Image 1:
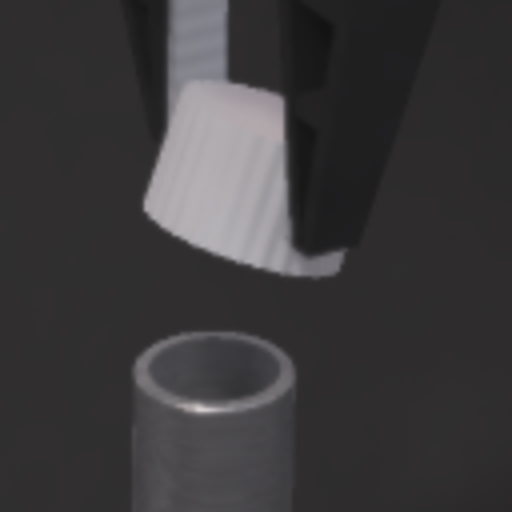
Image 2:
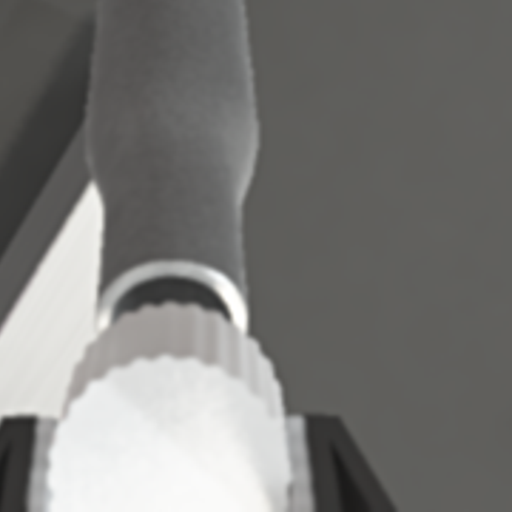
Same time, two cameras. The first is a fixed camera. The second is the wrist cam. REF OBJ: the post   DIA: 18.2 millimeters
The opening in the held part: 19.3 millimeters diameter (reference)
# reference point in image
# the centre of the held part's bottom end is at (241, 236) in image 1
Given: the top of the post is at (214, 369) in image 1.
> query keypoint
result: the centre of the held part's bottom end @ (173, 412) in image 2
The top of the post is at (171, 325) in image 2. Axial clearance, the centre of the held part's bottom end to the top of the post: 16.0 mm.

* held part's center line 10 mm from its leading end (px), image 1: (269, 152)
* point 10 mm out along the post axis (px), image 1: (216, 289)
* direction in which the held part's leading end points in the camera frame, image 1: [-0.32, 0.94, 0.11]
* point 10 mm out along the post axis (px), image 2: (171, 390)
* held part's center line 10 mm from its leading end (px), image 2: (170, 457)
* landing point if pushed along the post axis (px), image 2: (173, 305)
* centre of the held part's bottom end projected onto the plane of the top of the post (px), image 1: (238, 363)
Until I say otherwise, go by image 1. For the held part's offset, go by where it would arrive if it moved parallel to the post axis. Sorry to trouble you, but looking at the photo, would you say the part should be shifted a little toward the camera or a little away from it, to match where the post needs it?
toward
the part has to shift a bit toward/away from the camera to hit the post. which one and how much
toward, 1 mm
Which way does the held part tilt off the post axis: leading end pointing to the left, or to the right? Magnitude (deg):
left, 17.2°
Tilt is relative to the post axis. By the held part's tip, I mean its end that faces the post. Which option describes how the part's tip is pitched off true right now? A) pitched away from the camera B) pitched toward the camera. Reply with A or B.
B
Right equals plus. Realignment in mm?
-3 mm
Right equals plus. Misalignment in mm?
3 mm
